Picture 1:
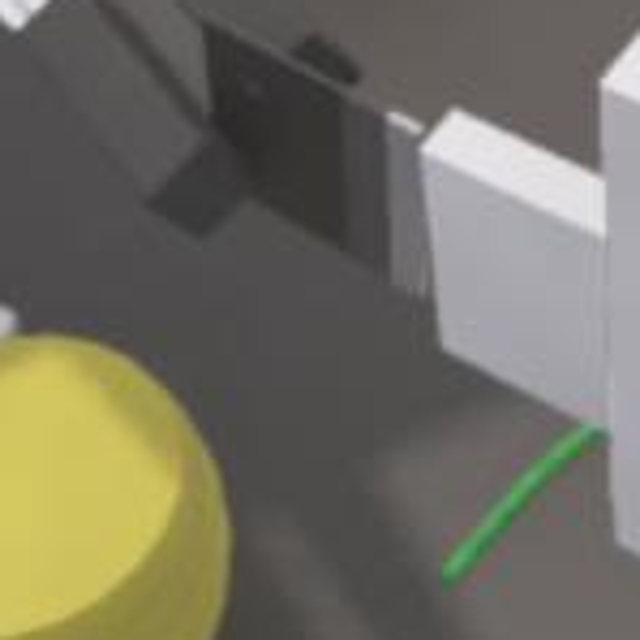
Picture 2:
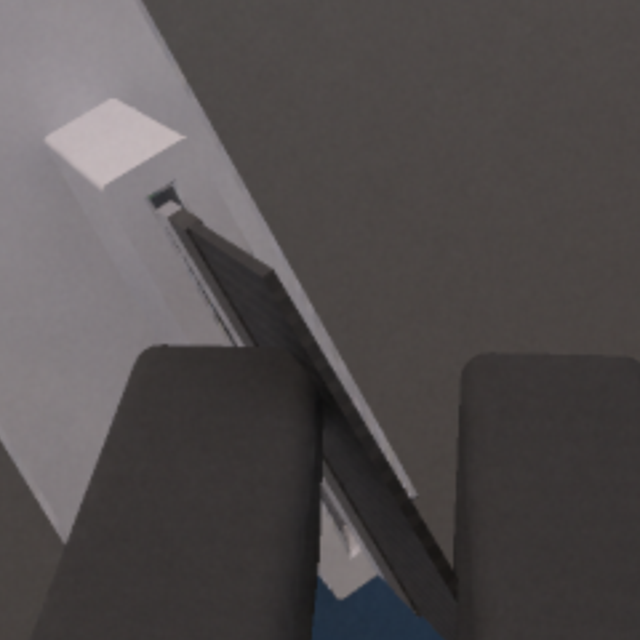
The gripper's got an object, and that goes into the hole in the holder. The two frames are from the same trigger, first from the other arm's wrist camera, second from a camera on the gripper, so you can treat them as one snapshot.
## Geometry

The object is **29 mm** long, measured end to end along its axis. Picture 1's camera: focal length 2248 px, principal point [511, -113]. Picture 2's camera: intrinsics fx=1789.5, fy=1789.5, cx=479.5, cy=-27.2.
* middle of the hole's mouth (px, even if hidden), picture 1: [448, 233]
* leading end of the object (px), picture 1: [422, 216]
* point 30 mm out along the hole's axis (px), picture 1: [229, 125]
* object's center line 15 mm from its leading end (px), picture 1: [311, 154]
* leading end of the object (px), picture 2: [273, 387]
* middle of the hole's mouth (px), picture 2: [264, 373]
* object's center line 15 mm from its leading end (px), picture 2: [334, 442]
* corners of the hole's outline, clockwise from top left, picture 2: [150, 199], [173, 186], [373, 537], [352, 552]
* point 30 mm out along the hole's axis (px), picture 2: [421, 521]
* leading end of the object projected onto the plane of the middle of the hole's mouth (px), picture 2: [258, 373]
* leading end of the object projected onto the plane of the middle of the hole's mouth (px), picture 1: [450, 229]

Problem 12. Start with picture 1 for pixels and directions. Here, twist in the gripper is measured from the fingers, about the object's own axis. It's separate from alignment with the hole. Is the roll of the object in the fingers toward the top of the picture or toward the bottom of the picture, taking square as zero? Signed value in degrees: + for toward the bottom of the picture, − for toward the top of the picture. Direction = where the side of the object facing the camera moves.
-33

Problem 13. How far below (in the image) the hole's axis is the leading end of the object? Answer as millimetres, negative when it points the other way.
0

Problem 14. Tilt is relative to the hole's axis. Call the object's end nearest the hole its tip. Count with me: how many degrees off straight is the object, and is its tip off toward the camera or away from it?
3 degrees, away from the camera.

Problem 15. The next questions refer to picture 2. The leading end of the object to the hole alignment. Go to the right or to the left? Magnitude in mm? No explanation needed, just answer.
0 mm
